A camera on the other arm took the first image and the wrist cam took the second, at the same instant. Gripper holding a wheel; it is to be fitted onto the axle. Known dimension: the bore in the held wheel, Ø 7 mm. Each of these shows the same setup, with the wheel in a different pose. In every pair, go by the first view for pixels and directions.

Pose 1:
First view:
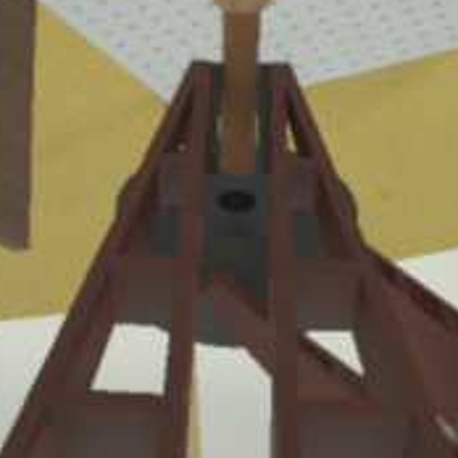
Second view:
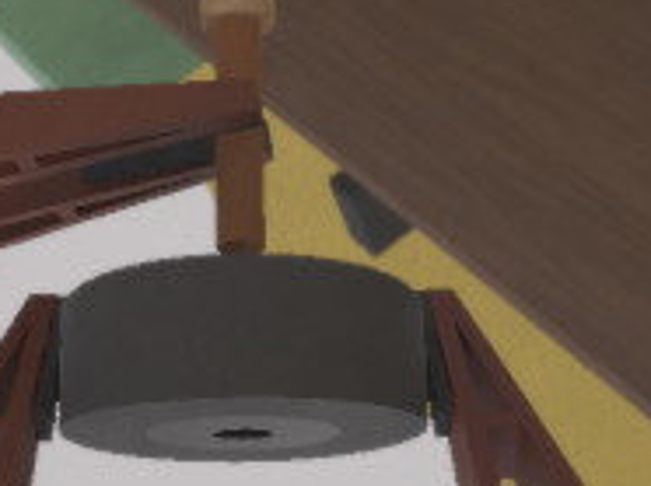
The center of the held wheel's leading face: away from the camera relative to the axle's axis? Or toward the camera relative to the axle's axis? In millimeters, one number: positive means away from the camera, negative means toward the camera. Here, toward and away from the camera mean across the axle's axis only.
0
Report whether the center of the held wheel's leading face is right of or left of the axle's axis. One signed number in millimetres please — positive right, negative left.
0
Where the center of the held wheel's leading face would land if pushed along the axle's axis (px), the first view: (237, 165)
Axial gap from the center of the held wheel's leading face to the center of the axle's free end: 7 mm

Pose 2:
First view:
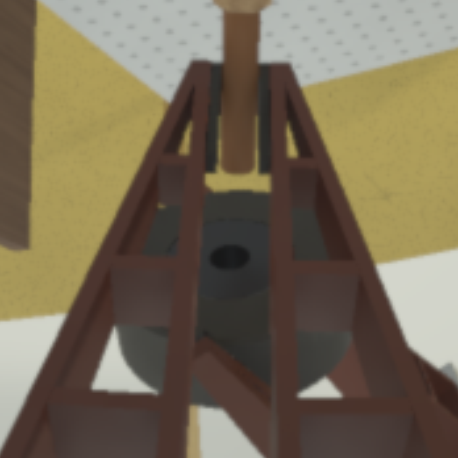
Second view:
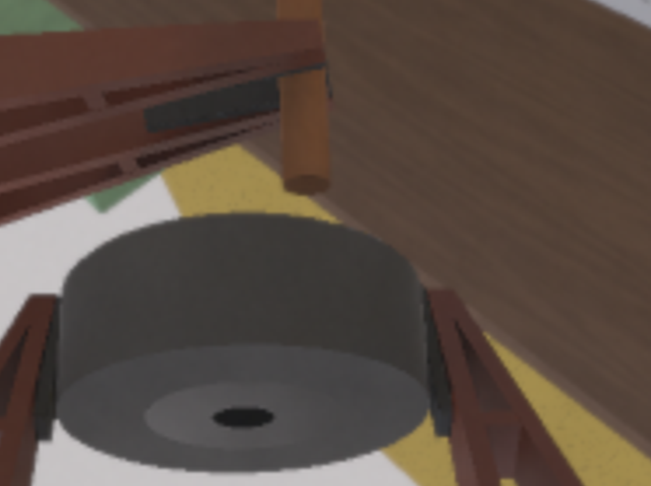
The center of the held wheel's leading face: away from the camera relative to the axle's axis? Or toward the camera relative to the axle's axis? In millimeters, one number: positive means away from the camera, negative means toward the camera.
-8
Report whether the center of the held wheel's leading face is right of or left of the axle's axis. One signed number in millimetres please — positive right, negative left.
-1
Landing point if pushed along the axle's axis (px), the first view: (231, 193)
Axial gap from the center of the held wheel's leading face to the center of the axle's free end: 13 mm

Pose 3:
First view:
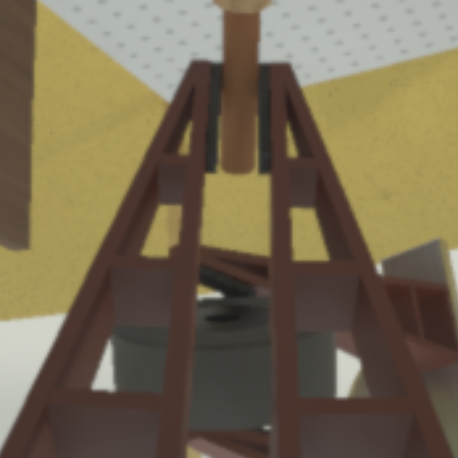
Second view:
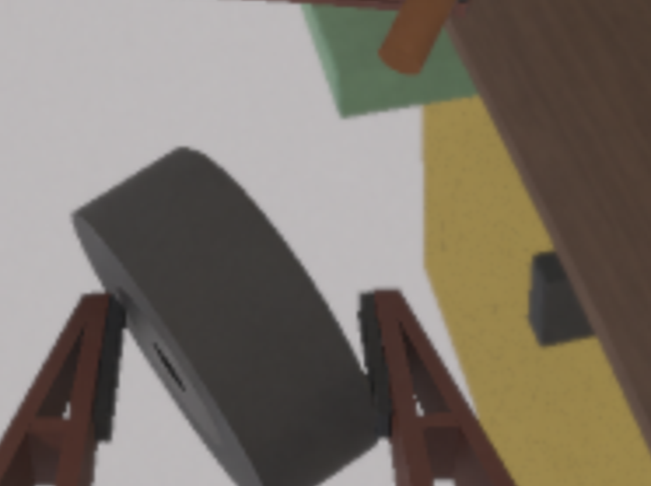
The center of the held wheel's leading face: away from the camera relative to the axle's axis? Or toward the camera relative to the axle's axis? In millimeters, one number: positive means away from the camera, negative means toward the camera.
0
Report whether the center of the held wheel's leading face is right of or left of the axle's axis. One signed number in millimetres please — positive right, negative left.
-2
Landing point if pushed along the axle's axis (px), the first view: (225, 167)
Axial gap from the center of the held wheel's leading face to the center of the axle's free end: 34 mm

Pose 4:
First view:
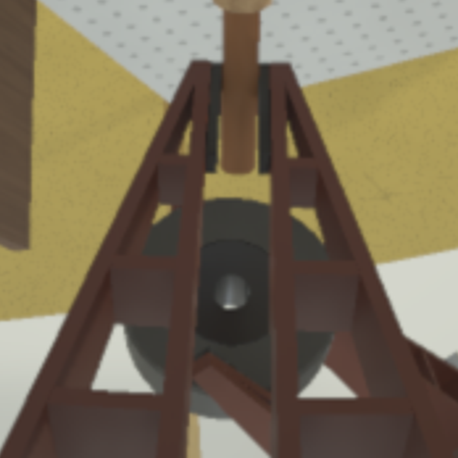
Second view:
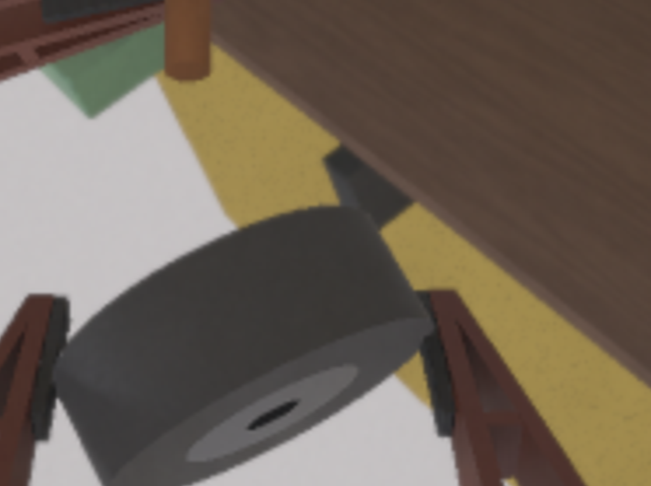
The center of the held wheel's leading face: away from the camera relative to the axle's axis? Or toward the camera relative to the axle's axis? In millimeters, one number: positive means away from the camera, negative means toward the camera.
3
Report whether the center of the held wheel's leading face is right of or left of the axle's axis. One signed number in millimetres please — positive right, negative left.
-1
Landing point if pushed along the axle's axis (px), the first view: (234, 156)
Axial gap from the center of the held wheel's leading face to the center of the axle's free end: 30 mm

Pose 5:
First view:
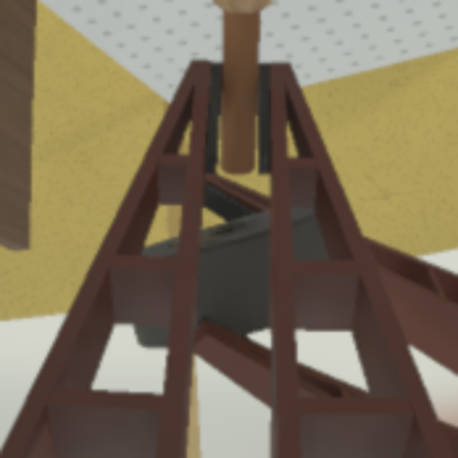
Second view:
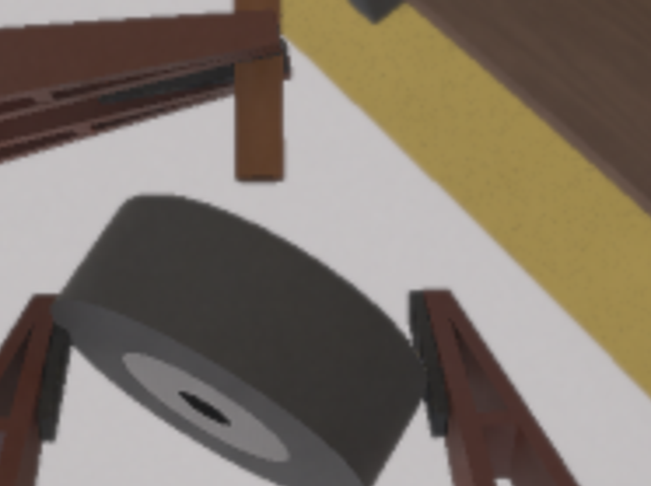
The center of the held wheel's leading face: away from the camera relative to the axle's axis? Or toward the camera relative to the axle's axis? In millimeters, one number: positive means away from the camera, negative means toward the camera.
1
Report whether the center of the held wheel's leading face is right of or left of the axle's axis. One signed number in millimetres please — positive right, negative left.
-1
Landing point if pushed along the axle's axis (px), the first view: (230, 162)
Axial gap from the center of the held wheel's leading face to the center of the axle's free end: 14 mm
